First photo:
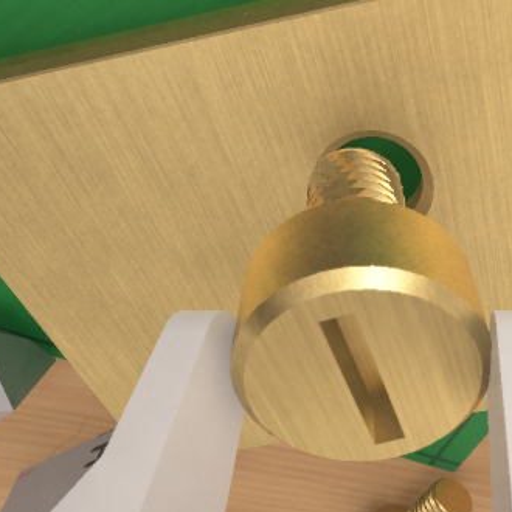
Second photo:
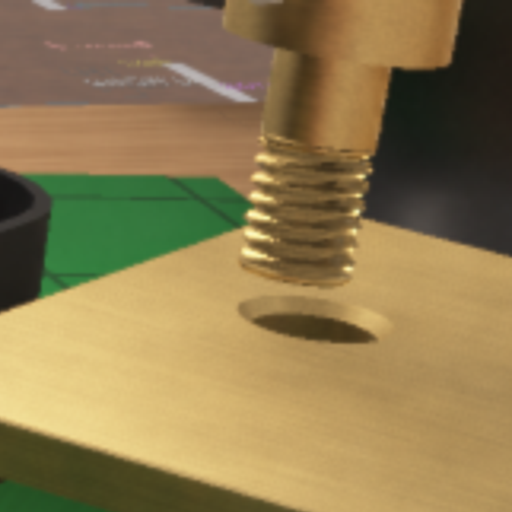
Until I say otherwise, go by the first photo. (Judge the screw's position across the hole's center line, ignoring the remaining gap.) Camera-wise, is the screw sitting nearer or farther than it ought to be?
nearer

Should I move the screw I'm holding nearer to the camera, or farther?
I should move it farther.

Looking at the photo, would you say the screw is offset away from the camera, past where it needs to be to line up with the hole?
No

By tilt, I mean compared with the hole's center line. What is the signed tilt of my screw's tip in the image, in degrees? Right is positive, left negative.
-4°

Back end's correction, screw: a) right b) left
b

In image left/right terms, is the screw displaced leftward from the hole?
Yes

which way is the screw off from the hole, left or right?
left

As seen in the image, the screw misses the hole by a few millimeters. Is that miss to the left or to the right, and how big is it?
To the left, 3 mm

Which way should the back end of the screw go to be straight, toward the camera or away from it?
Away from the camera, by 2°.
